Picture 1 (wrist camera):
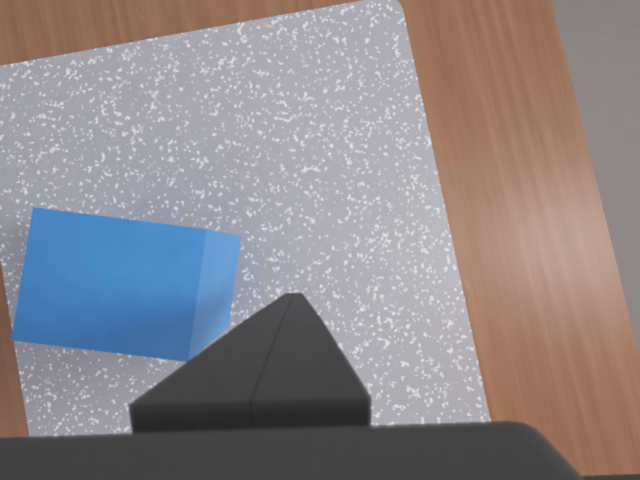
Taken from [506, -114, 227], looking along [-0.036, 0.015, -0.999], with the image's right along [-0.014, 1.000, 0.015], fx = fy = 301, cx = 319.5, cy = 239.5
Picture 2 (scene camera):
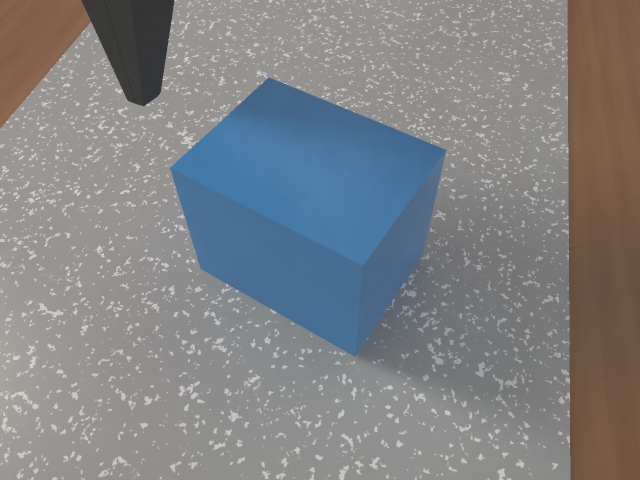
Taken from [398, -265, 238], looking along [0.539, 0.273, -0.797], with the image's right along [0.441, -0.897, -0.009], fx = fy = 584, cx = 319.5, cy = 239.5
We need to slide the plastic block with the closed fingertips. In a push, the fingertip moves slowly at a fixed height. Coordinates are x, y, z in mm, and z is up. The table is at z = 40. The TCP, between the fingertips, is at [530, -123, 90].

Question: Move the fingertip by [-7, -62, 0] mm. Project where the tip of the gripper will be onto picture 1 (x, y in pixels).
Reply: [157, 286]

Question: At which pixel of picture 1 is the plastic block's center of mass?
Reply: [149, 277]

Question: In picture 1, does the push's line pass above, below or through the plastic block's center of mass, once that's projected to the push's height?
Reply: Through it

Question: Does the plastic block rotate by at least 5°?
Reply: No.

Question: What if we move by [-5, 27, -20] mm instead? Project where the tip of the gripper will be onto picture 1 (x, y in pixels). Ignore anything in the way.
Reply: [348, 288]

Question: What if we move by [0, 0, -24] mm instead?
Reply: [297, 295]

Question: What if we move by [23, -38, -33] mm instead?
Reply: [228, 333]
